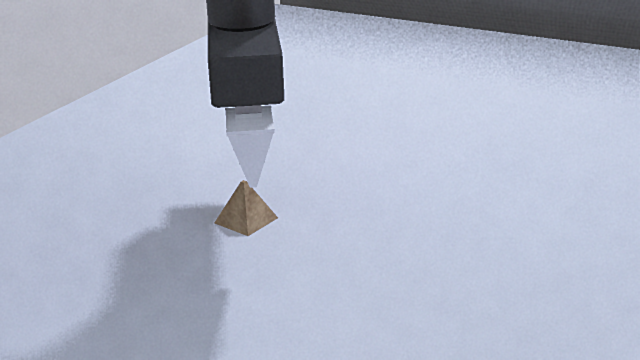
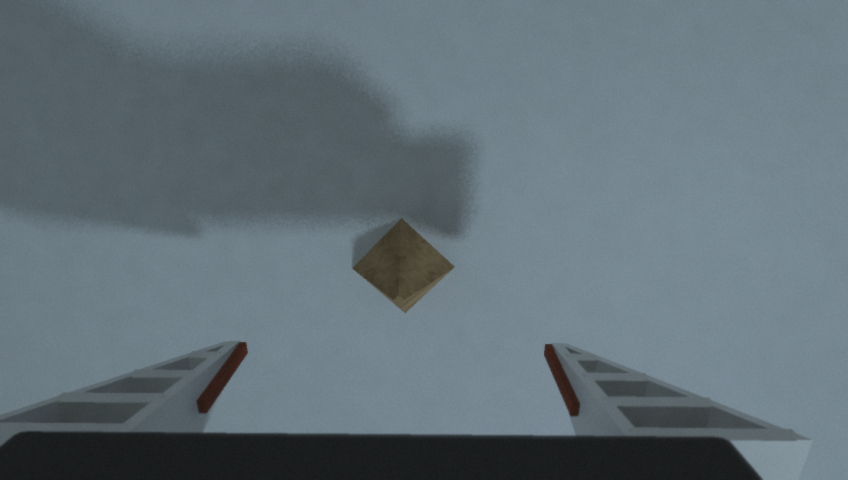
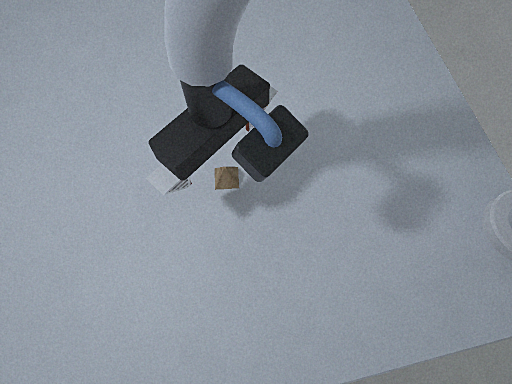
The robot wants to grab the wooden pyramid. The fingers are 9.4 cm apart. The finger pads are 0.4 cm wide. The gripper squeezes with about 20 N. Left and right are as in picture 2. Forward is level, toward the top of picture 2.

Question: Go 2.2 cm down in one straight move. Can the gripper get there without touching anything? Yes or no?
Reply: Yes
